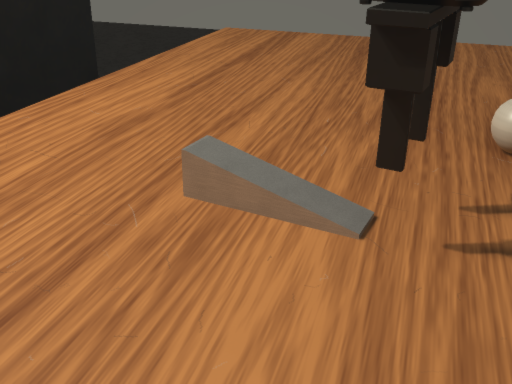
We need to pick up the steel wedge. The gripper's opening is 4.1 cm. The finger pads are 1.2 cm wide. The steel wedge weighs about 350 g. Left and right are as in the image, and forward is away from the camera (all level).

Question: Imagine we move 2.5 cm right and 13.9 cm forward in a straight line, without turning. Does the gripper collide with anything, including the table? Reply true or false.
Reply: false
